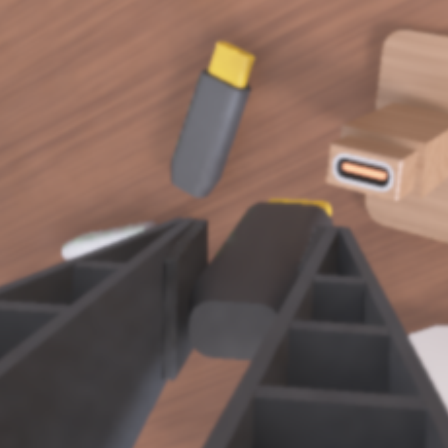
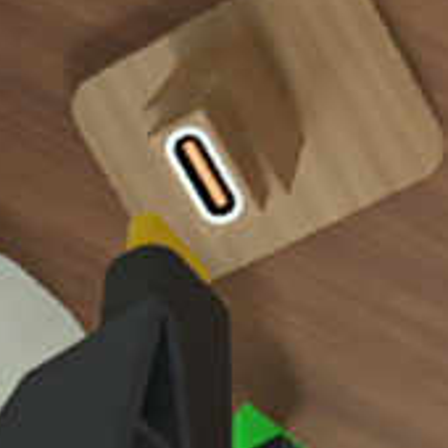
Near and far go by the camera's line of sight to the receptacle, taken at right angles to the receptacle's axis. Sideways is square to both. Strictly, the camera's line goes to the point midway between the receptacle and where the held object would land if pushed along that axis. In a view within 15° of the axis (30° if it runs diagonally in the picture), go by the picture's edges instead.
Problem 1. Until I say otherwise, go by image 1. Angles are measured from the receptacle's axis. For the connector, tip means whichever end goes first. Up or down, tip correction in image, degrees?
Down 12°
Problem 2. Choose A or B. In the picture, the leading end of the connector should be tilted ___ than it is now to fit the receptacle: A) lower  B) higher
A
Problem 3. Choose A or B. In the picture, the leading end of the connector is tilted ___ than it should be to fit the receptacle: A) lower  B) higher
B
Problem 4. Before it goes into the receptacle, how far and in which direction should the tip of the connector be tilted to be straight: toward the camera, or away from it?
13° toward the camera
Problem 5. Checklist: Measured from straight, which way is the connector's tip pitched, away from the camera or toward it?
The tip is pitched 13° away from the camera.
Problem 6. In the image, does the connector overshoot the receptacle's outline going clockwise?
No.
